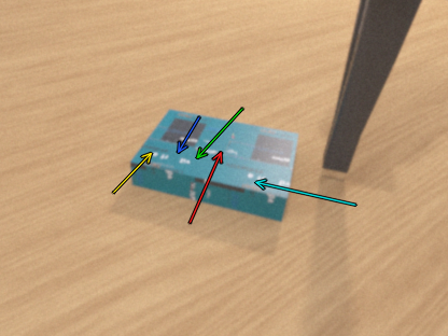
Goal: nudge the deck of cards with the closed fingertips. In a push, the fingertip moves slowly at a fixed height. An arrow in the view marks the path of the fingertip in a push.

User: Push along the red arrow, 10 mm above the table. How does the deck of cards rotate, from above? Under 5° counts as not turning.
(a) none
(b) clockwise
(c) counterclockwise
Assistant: a
